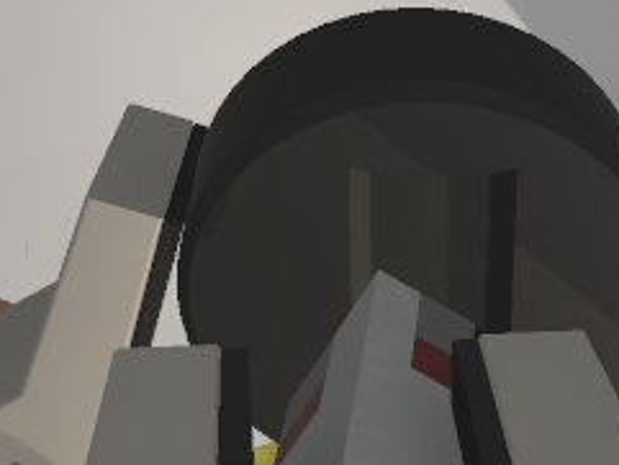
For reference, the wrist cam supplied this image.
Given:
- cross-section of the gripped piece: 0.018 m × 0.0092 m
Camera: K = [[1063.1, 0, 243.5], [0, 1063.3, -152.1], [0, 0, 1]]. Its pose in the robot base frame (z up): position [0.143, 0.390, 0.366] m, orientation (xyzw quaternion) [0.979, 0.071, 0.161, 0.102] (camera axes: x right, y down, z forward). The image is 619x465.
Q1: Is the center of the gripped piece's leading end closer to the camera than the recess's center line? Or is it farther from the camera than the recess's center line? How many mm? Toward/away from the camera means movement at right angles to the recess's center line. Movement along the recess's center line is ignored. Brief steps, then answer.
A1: Leading end at (379, 356), recess at (431, 274)
Gap along the axis ≈ 9.8 mm
Pushed straight in, it lands at (376, 279)
Its miss has a component of 2.8 px farther from the camera
Scale that way ≈ 8.39 px/mm
Offset = 2.8 / 8.39 = 0.3 mm
=> Farther, 0.3 mm
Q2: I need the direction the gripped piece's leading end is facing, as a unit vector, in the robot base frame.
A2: [0.50, 0.17, -0.85]
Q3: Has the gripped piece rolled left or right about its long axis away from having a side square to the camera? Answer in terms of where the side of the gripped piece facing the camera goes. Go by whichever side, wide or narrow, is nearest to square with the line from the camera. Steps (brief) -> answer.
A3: Across its leading end, its midline runs from (343, 336) to (416, 377)
Square to the camera, that would run from (339, 346) to (420, 367)
So it's rolled about 20° right
=> Right
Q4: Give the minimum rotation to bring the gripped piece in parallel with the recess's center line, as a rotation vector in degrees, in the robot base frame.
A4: [-1, 9, 1]
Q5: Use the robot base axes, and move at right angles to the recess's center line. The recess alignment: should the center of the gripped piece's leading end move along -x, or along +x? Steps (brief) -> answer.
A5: Move right ≈ 5.4 mm, along [0.88, 0.27, 0.39]
Move farther from the camera ≈ -0.3 mm, along [0.31, -0.95, -0.05]
x: 5.4 × 0.88 + -0.3 × 0.31 = 4.7 mm
=> +x
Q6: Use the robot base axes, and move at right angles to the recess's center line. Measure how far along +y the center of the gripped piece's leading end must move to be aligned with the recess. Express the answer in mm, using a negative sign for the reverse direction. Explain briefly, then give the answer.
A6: Move right ≈ 5.4 mm, along [0.88, 0.27, 0.39]
Move farther from the camera ≈ -0.3 mm, along [0.31, -0.95, -0.05]
y: 5.4 × 0.27 + -0.3 × -0.95 = 1.7 mm
=> 1.7
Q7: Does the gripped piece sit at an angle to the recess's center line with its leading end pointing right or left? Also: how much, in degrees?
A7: Right, 9°
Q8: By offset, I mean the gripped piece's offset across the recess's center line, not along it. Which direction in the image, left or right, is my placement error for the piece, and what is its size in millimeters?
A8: Left, 5.4 mm
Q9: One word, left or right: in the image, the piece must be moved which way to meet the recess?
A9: right
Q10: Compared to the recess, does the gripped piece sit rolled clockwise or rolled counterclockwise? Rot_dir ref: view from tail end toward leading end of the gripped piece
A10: Clockwise
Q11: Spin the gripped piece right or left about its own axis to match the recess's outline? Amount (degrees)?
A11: Left, 28°
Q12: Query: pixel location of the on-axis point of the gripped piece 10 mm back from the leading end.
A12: (364, 448)
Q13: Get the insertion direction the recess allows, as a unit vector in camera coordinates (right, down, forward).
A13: [0.08, -0.32, 0.94]
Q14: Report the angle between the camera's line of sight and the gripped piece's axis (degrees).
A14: 43°
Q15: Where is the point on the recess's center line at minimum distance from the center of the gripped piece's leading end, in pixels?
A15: (440, 352)
